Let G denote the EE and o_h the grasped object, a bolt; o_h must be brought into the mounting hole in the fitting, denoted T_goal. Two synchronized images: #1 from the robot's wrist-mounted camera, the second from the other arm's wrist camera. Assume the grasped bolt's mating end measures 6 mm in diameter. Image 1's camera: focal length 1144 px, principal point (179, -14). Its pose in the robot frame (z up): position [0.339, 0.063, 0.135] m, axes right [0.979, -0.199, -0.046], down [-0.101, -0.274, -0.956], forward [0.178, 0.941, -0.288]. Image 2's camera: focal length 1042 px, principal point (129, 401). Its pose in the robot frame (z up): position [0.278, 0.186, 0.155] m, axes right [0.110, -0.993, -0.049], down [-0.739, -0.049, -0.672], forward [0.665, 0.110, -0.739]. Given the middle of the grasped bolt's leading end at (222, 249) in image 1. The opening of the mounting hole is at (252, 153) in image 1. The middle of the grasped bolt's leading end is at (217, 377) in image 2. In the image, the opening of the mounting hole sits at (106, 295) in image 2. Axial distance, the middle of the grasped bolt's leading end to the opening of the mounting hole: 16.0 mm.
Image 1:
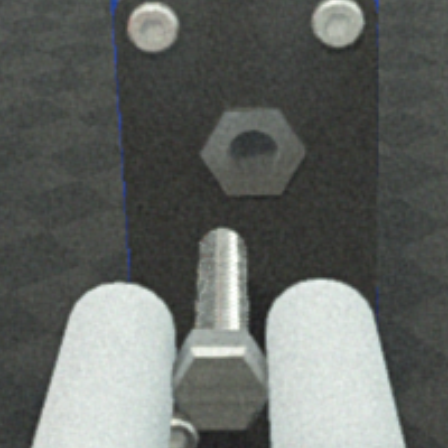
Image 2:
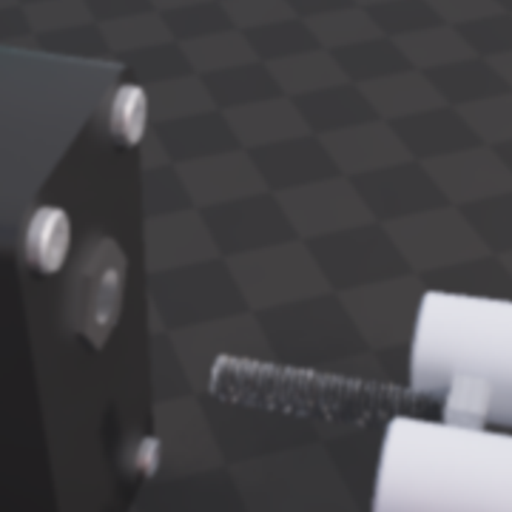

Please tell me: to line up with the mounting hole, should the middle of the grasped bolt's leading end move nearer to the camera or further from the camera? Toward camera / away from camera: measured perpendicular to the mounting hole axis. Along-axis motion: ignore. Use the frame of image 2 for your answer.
Nearer
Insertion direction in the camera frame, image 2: [-0.94, -0.23, 0.27]
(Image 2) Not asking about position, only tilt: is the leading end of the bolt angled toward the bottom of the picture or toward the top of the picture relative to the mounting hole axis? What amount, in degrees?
Down, 3°
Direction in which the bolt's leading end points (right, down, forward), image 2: [-0.93, -0.18, 0.31]
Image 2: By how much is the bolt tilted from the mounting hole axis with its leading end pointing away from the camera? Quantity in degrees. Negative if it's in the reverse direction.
+3
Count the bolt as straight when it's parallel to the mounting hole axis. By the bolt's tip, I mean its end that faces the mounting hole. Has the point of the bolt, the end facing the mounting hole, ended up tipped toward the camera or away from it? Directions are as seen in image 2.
Away from it
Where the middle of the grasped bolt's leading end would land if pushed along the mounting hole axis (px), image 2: (97, 350)
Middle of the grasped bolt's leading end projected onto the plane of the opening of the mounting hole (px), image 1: (223, 191)
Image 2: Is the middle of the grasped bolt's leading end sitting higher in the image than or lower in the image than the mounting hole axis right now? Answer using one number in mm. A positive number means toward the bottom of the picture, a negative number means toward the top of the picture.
+7.0
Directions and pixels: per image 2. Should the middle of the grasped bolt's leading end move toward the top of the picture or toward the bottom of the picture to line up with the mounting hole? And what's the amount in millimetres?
Up, 7.0 mm
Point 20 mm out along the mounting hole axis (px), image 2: (259, 328)
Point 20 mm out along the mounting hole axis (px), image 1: (256, 224)
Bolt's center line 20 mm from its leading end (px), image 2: (379, 406)
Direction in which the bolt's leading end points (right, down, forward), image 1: [0.04, -0.23, 0.97]
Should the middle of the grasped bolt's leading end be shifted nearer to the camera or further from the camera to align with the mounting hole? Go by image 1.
Nearer
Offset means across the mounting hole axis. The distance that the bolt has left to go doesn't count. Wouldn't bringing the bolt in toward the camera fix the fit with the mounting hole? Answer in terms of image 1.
Yes
